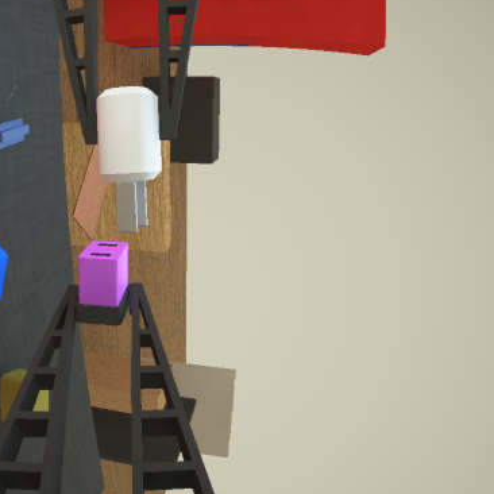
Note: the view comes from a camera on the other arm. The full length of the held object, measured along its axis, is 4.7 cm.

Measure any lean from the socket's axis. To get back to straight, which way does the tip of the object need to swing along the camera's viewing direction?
Away from the camera
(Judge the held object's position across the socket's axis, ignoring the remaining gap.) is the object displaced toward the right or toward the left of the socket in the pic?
toward the right
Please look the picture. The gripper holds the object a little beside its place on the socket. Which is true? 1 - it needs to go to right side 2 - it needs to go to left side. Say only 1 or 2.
2
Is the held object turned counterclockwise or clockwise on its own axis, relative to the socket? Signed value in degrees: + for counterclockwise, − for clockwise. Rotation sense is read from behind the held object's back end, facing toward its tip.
-7
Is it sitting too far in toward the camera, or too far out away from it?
Too far in toward the camera
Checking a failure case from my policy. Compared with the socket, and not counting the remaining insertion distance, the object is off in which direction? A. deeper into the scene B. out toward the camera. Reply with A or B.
B
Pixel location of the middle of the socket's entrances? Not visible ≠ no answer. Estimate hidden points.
(104, 249)
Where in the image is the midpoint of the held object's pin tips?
(133, 229)
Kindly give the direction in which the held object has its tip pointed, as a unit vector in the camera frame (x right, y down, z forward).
[0.03, 0.95, 0.30]
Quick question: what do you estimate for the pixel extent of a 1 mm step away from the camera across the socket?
0.8
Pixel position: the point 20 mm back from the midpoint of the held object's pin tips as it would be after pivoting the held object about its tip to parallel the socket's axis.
(135, 170)
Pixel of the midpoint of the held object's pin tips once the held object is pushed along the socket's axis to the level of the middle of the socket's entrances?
(132, 260)
